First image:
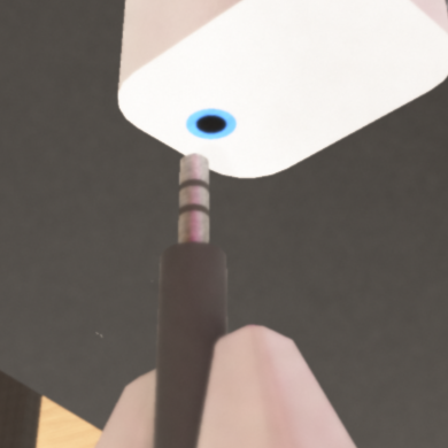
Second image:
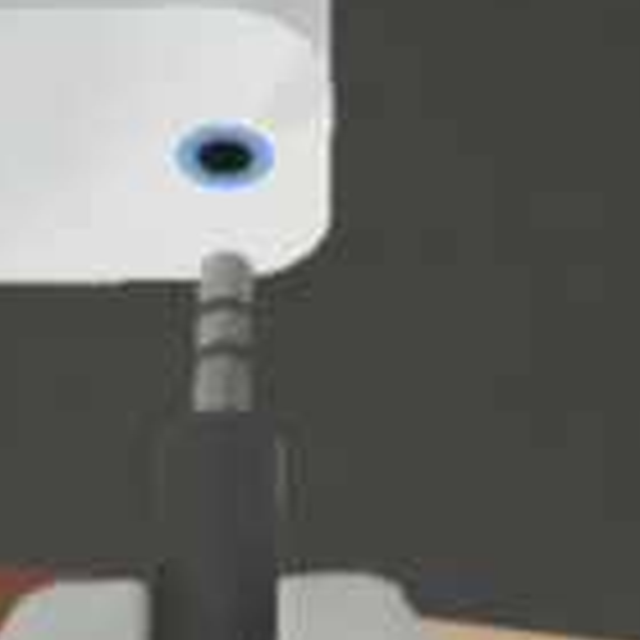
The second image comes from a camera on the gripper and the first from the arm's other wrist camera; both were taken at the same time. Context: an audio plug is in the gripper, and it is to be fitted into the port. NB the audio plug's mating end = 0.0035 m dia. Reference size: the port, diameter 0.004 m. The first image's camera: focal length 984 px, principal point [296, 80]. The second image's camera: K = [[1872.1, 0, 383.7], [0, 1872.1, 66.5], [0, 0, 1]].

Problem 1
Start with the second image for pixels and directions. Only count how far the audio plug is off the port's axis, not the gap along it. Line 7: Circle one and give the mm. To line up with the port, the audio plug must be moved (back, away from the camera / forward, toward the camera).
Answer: Forward, toward the camera, 3 mm
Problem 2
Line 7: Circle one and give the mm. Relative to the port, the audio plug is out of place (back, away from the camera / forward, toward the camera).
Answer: Back, away from the camera, 3 mm
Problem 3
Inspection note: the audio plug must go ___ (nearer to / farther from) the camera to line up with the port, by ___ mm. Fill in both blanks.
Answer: Nearer to, 3 mm
